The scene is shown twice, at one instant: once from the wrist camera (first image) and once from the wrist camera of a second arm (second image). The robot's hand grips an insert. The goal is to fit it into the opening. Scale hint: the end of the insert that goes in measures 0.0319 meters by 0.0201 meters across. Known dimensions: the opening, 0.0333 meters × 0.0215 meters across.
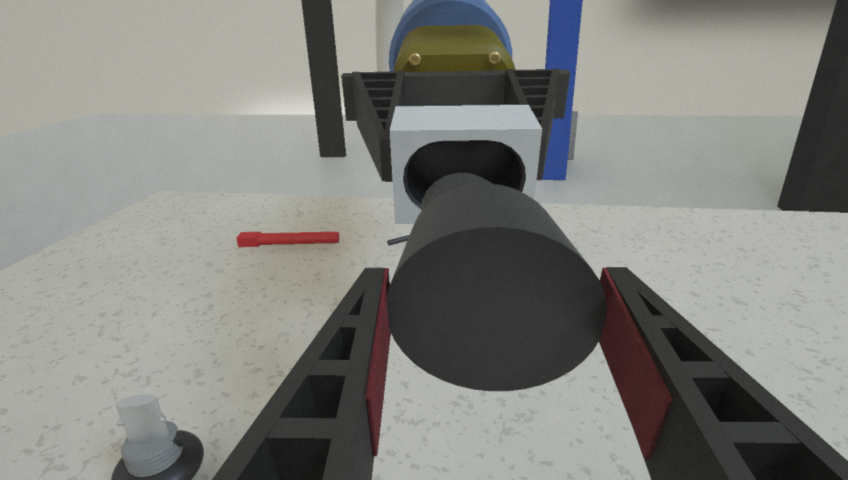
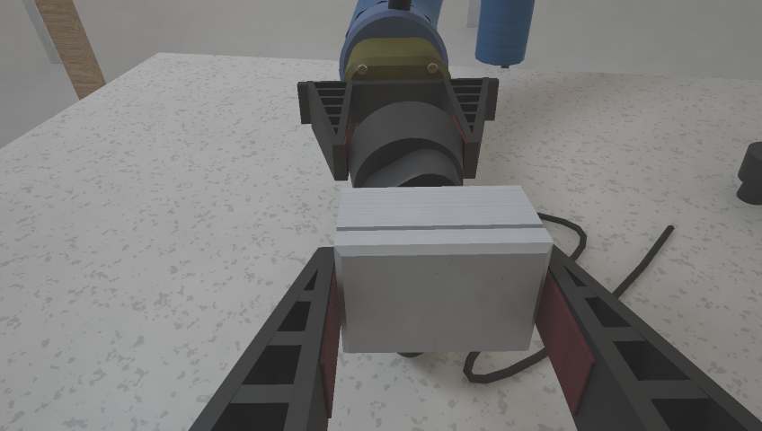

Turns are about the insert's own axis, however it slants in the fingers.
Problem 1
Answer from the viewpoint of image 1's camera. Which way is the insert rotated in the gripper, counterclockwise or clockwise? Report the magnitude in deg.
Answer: 31.3° clockwise

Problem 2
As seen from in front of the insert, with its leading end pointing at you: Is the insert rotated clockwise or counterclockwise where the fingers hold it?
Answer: Counterclockwise

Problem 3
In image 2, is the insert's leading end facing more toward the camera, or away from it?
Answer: Toward

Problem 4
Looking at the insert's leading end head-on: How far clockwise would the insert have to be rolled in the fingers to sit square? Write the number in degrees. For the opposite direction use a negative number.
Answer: 31.3

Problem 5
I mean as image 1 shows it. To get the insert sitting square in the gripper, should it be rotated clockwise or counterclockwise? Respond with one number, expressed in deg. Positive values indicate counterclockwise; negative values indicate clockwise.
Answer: 31.3
